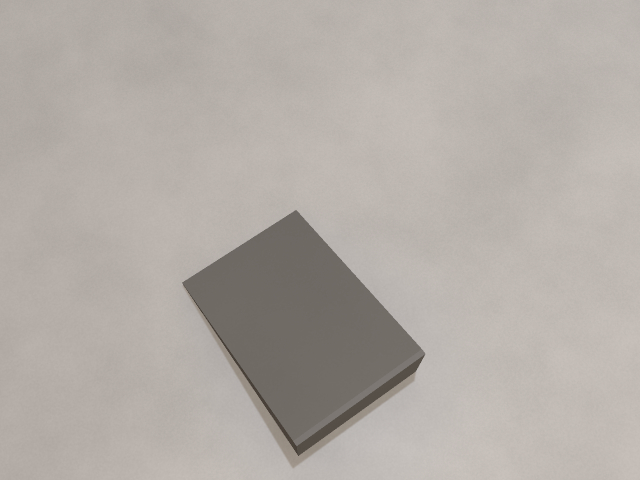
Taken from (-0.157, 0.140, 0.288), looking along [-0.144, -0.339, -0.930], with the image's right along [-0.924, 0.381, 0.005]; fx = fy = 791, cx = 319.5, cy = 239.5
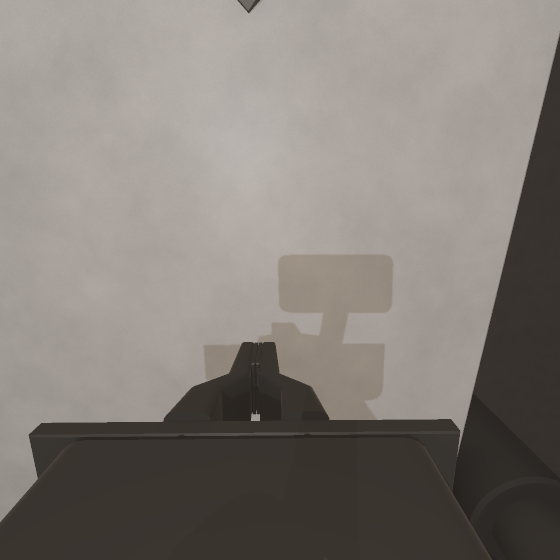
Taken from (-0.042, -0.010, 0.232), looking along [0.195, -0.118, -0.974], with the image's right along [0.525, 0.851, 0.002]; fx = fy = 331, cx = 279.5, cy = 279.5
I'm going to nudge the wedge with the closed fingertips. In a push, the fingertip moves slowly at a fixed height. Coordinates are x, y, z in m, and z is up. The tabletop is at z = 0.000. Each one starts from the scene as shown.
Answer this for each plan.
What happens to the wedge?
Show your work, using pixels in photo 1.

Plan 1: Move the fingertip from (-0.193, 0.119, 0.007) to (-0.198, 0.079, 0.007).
Center of mass: (313, 343)
Path: (388, 448) to (356, 338)
Looking along the push, its line passes 0.016 m right of the center of mass.
Pushing on the right turns it counterclockwise.
Answer: It slides, and turns counterclockwise by about 25° (seen from above).

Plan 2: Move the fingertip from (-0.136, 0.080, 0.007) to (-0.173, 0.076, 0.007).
Center of mass: (313, 343)
Path: (198, 407) to (288, 358)
The line of the push goes through the center of mass.
That leaves almost no lever to turn it.
Answer: It slides along with almost no turn.
